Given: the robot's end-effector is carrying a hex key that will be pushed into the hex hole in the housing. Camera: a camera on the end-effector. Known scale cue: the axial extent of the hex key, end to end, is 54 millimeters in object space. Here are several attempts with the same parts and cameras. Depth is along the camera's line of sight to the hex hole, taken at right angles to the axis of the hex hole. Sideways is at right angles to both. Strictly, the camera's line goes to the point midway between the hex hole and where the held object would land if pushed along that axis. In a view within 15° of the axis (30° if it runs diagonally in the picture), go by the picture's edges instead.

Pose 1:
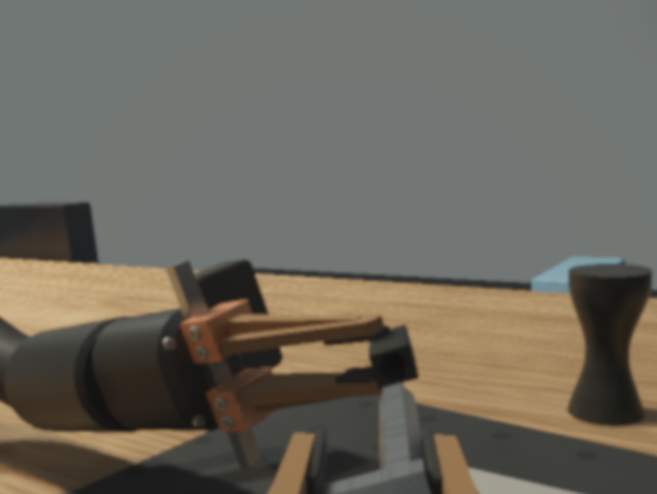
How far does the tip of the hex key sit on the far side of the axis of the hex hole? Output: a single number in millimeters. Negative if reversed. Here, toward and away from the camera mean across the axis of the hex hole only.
-0.1
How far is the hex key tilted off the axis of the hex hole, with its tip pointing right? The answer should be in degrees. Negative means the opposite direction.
0.0
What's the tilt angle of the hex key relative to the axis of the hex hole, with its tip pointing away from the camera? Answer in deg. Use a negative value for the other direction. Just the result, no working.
0.0
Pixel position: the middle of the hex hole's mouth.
(393, 367)
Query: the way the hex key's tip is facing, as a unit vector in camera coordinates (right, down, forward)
[0.03, -0.23, 0.97]

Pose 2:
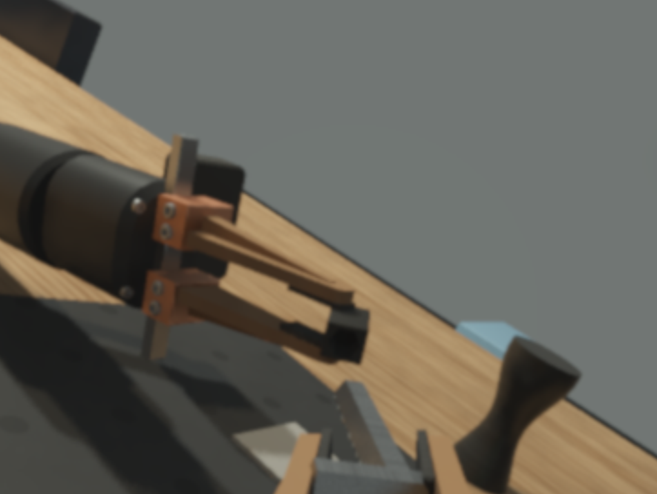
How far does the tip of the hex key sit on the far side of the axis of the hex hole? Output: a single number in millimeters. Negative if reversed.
4.8
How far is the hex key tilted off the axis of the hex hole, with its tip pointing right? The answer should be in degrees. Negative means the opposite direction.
-13.1
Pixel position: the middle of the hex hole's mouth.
(344, 343)
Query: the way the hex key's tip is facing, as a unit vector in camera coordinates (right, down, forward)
[-0.19, -0.27, 0.94]

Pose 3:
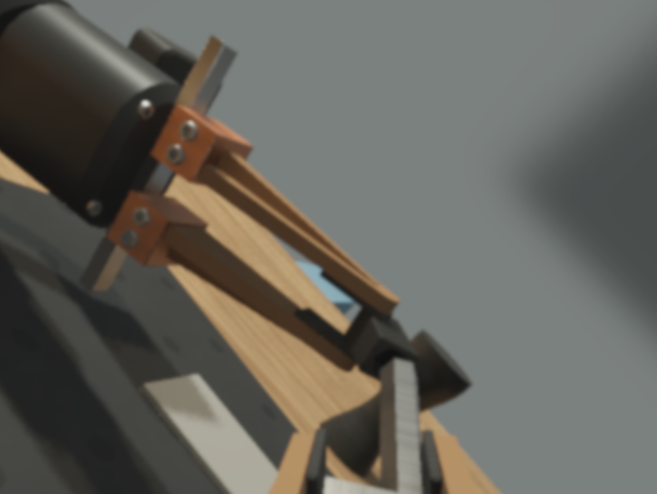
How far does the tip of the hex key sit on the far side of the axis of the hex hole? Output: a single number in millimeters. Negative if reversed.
-0.7
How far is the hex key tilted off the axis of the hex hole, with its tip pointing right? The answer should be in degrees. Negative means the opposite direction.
13.8
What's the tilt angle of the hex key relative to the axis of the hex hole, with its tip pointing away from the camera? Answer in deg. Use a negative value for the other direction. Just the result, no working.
-2.1
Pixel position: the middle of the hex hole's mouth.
(389, 364)
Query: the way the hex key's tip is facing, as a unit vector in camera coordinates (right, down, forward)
[0.04, -0.50, 0.86]

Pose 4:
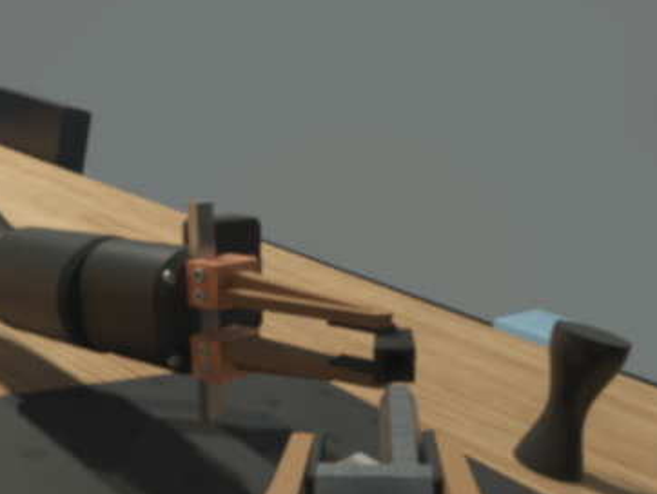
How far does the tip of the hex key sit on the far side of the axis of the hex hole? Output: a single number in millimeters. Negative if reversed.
0.0
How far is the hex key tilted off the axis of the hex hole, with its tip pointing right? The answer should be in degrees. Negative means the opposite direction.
0.0
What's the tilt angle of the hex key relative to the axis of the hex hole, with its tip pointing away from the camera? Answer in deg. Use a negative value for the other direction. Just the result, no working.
0.0
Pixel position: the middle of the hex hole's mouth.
(394, 365)
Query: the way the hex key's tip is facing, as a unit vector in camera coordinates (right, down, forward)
[0.03, -0.23, 0.97]

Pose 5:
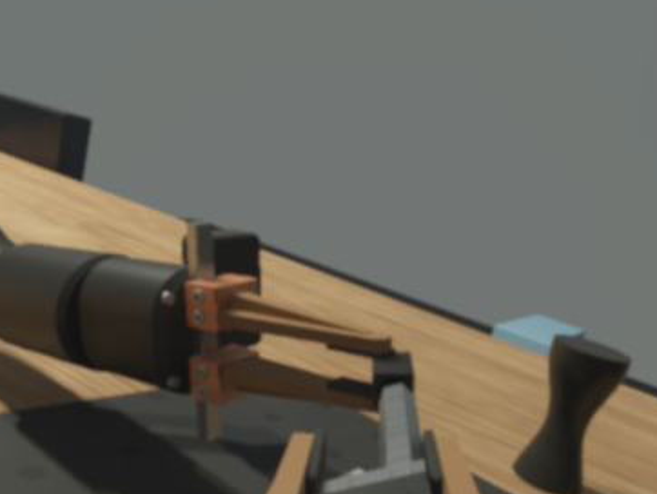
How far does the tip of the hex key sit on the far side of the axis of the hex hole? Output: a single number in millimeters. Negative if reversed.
-7.4
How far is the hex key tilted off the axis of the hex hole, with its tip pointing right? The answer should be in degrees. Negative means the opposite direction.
0.0
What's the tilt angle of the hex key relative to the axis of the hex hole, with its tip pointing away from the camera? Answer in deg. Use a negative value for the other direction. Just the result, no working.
0.0
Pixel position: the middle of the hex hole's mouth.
(393, 391)
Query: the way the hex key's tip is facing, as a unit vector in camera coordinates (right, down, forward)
[0.03, -0.22, 0.97]

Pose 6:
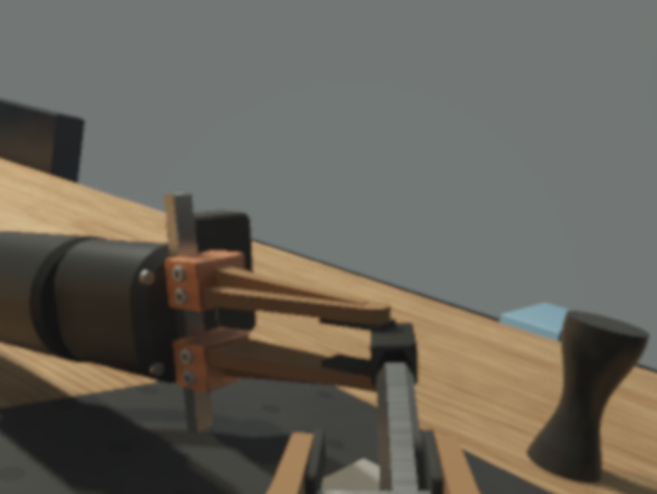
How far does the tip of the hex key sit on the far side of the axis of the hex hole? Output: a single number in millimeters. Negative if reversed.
-0.1
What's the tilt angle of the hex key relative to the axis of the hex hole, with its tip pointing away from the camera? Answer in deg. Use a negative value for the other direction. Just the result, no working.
-14.9
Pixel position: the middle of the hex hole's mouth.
(394, 365)
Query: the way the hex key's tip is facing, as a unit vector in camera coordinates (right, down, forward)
[0.02, -0.47, 0.88]

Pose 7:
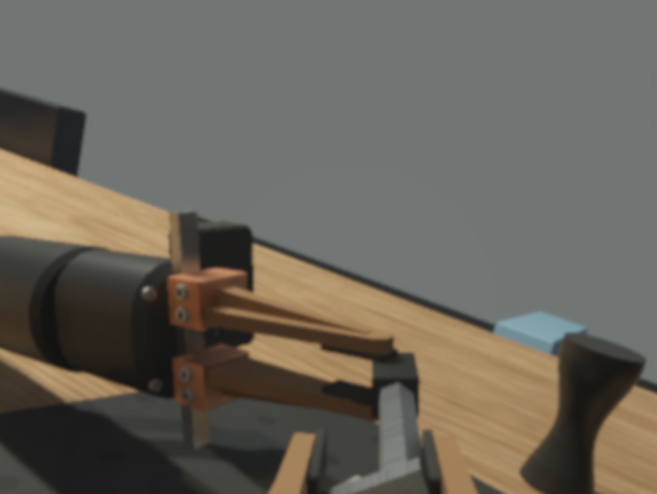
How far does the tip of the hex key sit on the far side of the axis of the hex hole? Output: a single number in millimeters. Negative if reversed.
-2.0
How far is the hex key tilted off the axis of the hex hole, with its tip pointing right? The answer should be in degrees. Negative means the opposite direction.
0.0
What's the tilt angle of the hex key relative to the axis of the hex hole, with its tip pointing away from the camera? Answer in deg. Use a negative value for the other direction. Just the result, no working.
0.0
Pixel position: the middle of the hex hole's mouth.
(395, 397)
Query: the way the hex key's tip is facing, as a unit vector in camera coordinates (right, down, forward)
[0.03, -0.23, 0.97]

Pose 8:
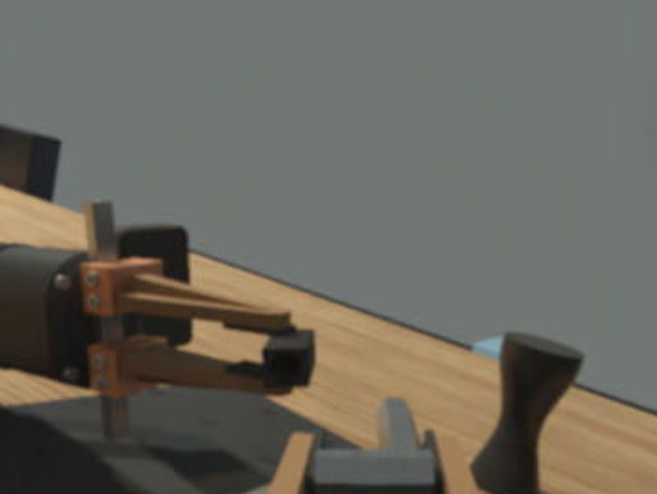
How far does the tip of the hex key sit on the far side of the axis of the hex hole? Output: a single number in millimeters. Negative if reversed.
5.7
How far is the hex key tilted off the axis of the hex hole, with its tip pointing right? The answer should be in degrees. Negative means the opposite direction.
0.6
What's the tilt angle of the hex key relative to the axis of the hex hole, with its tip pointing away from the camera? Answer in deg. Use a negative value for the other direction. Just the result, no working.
5.4
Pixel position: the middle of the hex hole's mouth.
(285, 368)
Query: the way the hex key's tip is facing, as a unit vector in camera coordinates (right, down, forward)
[0.01, -0.09, 1.00]
